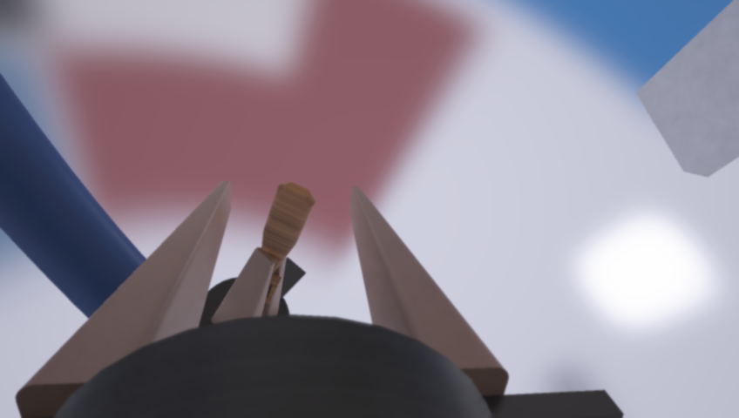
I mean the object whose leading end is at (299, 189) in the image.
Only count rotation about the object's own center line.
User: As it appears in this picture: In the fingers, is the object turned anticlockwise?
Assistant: yes

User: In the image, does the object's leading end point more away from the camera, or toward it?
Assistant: toward
